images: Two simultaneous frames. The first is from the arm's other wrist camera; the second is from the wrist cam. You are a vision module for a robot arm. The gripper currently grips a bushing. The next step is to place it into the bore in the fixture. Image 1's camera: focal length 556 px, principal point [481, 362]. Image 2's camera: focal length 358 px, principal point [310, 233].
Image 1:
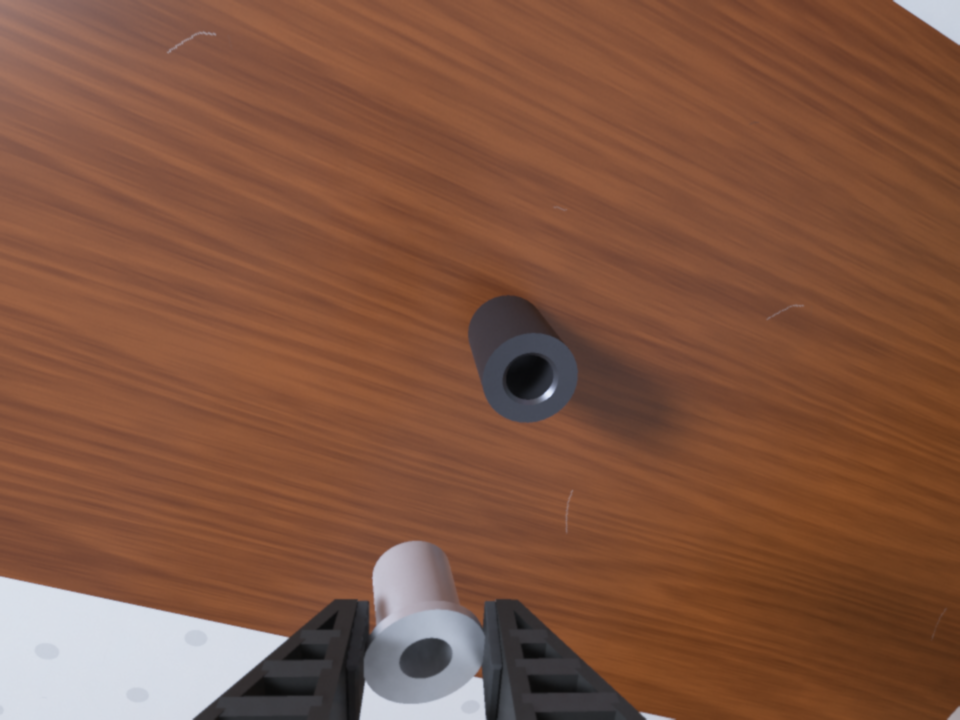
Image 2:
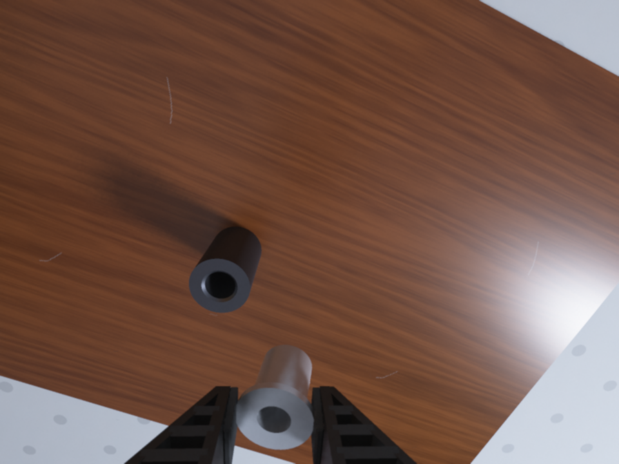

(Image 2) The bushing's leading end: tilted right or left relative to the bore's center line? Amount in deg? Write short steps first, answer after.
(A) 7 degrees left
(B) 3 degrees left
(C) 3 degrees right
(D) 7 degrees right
Leading end at [287, 365]
20 mm back along its center line: [274, 415]
If it were straight, that would be at [283, 416]
The difference has a component of 8.3 px left
At about 3.64 px/mm, that's 8.3 / 3.64 = 2.3 mm
Its back end leans asin(2.3 / 20) = 7° that way, so its leading end points right
Final answer: D
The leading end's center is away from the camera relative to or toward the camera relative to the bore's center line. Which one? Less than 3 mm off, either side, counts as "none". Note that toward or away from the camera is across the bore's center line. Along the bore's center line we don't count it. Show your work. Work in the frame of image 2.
Image 2: leading end at [287, 365], bore at [219, 286]
Image 1: leading end at [411, 572], bore at [530, 379]
Let g be the gap along the axis, d the offset away from image 2's camera, and s the offset to the right in image 2
s ≈ 34.7 mm
In image 2 it looks 14.5 mm out along the axis: 0.52 g + 0.84 d - 0.14 s = 14.5
In image 1 it looks 24.5 mm out along the axis: 0.43 g - 0.65 d - 0.63 s = 24.5
Solving: g = 73.7 mm, d = -22.6 mm
Final answer: Toward
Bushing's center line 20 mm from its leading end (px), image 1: [425, 651]
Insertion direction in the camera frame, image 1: [-0.12, -0.36, 0.93]
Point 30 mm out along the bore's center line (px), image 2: [204, 319]
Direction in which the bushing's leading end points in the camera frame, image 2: [0.11, -0.34, 0.93]
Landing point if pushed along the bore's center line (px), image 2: [294, 266]
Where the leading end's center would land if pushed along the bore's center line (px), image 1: [411, 416]
